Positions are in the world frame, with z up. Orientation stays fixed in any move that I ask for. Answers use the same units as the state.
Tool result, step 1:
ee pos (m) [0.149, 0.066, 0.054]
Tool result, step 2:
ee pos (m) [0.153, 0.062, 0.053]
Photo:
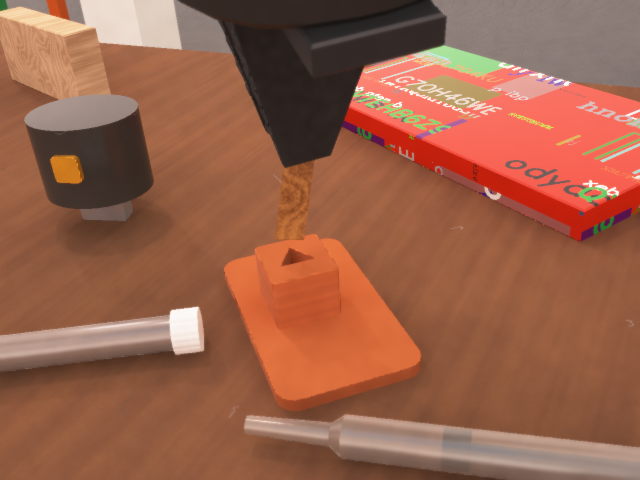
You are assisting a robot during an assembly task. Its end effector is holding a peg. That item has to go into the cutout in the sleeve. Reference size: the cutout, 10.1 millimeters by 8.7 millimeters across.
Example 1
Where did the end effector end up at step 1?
[0.149, 0.066, 0.054]

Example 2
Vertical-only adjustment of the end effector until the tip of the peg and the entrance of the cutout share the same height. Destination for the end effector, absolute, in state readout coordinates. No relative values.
[0.153, 0.062, 0.046]
